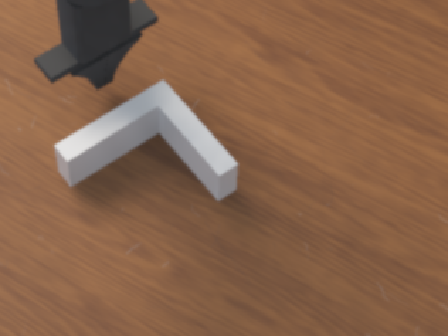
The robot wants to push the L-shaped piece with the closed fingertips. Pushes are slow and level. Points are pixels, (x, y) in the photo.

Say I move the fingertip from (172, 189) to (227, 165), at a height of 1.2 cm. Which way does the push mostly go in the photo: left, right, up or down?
right

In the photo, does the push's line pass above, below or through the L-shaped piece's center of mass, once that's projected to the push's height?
Below it

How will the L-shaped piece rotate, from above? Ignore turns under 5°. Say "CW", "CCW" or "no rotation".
CCW
